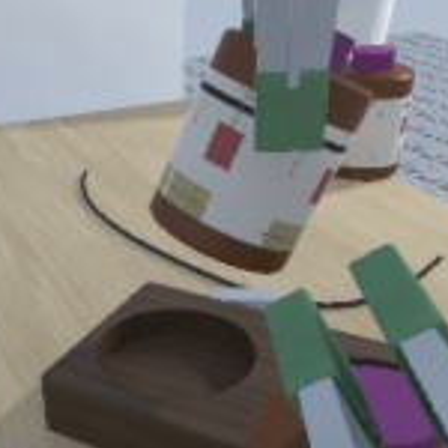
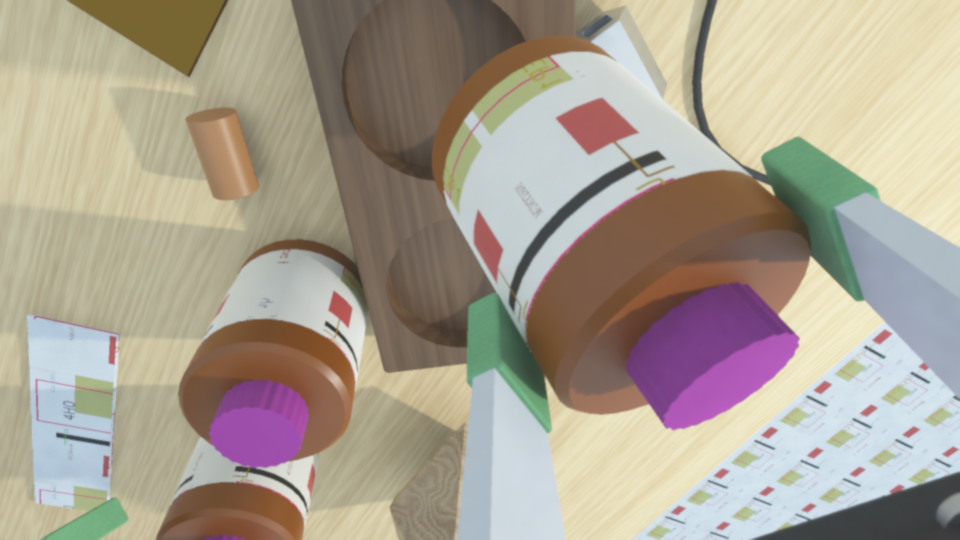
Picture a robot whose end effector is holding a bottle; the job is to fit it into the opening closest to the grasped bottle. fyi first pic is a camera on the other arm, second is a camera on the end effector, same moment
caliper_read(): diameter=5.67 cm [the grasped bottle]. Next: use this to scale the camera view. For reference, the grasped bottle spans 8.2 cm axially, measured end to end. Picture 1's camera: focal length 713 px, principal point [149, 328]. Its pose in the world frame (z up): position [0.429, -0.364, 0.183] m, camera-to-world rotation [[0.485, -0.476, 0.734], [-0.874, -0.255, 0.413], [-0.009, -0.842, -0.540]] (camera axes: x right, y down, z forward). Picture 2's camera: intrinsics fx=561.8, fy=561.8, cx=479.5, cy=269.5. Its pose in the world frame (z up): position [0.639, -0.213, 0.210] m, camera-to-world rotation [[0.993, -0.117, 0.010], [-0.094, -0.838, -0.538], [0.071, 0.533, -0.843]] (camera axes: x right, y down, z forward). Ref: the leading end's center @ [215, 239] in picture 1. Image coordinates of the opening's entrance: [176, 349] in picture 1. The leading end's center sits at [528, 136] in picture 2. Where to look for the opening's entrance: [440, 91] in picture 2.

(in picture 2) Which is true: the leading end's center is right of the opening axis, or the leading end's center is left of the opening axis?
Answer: Right
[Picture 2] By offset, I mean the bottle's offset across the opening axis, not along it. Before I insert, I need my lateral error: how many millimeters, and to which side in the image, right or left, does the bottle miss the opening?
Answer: 22.1 mm, right
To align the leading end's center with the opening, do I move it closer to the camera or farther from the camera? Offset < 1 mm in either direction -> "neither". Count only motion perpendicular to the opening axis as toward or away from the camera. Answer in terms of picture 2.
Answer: Closer
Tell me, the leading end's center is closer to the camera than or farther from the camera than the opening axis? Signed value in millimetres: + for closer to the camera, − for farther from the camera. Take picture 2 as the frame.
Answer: -7.7
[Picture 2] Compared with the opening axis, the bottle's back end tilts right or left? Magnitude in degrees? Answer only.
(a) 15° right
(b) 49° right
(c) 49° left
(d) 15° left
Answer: a
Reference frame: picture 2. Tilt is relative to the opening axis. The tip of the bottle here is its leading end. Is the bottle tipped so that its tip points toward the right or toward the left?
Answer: Its tip points toward the left.
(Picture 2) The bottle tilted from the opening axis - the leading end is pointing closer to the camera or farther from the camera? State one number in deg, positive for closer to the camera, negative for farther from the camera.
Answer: 20
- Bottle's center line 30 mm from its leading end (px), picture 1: [249, 167]
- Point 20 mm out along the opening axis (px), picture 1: [176, 305]
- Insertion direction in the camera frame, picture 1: [0.01, 0.84, 0.54]
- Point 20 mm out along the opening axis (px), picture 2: [440, 109]
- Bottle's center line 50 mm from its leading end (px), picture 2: [631, 262]
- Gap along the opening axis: 38.7 mm
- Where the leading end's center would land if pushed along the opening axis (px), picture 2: [511, 97]
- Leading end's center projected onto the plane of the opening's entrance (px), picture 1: [211, 324]
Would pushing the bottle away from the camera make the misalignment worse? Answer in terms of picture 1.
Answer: Yes
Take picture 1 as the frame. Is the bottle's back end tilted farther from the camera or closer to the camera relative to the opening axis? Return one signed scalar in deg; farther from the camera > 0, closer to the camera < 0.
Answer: 9
